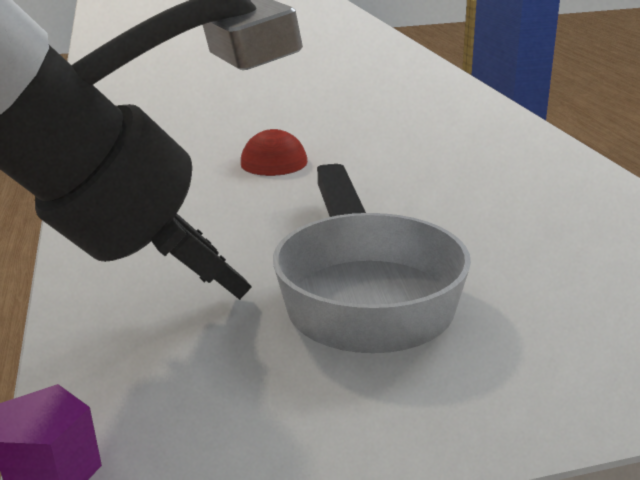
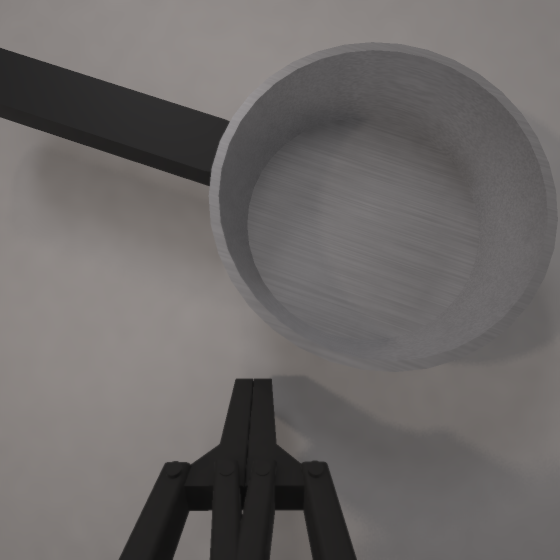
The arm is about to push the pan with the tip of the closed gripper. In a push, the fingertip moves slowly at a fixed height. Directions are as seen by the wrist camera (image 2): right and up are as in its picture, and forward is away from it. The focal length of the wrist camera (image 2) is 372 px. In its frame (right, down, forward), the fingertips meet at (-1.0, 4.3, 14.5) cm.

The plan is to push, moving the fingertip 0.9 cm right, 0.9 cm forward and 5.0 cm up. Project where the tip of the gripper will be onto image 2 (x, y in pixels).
(278, 263)

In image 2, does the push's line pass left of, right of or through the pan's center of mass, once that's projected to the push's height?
Left of it

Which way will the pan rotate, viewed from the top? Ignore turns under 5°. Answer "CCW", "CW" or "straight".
CW
